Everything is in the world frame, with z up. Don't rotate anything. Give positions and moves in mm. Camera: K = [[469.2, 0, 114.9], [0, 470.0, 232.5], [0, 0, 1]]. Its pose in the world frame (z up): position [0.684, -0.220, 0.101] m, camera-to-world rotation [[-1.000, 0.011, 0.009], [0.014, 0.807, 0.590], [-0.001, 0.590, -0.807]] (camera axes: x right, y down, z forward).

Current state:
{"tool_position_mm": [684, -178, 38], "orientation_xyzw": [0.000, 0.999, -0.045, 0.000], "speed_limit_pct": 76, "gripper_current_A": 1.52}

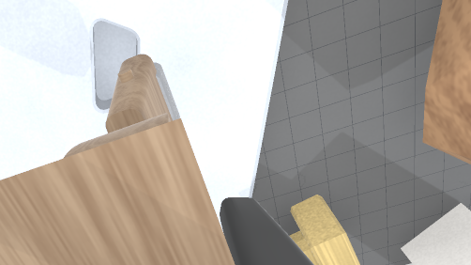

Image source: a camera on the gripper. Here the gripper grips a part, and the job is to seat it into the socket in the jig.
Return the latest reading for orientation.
[0.000, 0.999, -0.045, 0.000]
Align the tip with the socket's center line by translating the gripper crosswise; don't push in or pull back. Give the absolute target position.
[694, -181, 38]
